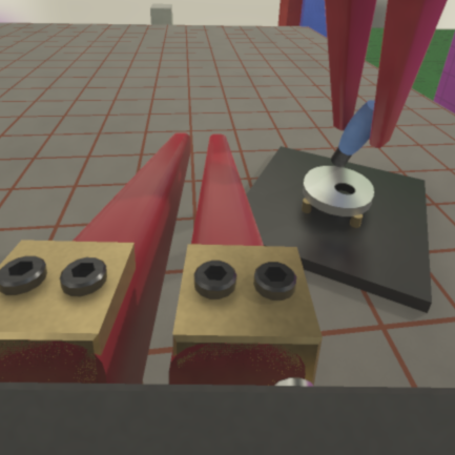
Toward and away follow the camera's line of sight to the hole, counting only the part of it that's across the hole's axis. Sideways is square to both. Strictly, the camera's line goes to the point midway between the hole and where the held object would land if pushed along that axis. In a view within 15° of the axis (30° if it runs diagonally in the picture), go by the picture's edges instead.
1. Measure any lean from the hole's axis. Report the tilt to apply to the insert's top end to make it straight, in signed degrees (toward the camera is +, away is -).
-12°
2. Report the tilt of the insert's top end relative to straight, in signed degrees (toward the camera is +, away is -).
+12°
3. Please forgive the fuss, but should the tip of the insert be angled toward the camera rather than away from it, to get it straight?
Yes
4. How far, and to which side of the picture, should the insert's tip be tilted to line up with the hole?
17° to the right
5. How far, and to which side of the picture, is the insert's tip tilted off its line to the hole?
17° to the left
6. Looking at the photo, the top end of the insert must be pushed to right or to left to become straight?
left
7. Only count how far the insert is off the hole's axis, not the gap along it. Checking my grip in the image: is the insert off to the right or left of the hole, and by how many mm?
Left, 6.7 mm
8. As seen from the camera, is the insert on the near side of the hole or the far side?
far
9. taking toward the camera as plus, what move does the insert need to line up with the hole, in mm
+23.9 mm
